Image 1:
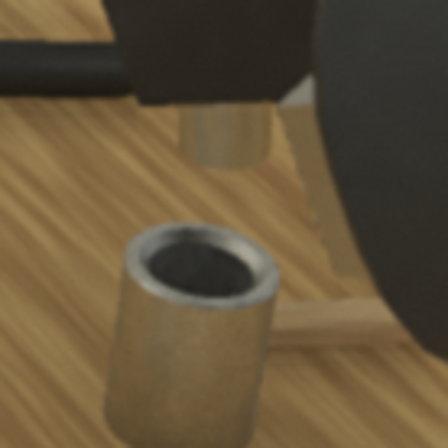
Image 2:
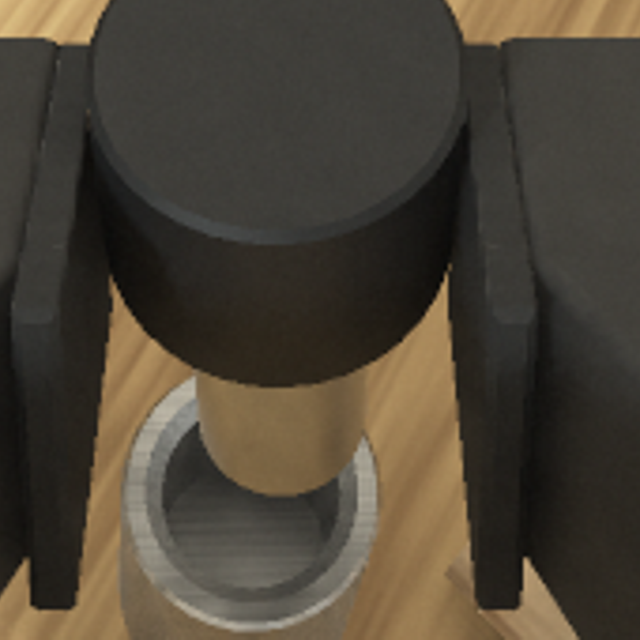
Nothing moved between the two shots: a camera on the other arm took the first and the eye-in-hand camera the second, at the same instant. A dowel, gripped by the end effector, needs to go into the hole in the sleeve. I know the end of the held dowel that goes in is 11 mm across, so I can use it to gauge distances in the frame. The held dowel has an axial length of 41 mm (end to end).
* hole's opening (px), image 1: (202, 262)
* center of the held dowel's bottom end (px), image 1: (224, 145)
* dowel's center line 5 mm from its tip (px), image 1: (225, 109)
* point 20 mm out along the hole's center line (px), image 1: (224, 121)
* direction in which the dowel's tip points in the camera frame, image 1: [0.08, 0.89, 0.44]
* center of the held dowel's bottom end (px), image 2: (282, 411)
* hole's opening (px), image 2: (252, 488)
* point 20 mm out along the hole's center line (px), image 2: (268, 388)
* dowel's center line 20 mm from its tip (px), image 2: (279, 259)
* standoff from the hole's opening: 16 mm
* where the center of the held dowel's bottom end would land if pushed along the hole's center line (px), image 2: (267, 489)
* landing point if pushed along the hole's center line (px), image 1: (207, 259)
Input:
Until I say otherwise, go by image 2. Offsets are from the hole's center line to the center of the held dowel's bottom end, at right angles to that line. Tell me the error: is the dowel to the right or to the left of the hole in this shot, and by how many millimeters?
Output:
To the right, 1 millimeter
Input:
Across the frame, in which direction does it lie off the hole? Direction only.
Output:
right
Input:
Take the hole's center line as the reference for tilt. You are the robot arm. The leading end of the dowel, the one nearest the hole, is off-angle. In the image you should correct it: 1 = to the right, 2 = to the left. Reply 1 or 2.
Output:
2
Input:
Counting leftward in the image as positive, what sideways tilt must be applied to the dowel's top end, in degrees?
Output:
-5°
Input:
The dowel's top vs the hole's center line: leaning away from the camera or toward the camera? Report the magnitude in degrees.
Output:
away, 5°
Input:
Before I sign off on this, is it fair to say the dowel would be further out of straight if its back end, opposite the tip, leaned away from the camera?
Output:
Yes
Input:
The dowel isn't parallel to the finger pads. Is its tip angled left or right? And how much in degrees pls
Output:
0°
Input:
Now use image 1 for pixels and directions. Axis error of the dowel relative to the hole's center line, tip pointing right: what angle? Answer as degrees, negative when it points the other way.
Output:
7
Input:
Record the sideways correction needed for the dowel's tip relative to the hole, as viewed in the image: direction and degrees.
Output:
Left, 7°
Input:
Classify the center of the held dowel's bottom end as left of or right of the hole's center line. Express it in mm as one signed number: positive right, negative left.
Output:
1
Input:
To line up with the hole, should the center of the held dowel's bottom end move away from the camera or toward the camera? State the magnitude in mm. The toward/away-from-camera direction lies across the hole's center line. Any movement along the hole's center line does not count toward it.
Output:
toward, 1 mm
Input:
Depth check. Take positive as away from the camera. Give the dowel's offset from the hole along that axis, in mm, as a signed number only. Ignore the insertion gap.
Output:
+1
